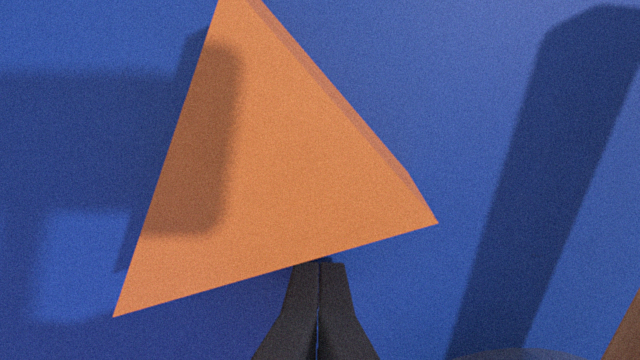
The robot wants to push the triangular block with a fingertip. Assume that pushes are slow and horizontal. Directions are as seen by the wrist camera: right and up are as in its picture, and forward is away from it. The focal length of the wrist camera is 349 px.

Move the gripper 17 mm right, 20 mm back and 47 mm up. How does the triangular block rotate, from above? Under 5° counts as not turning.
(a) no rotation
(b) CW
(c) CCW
c
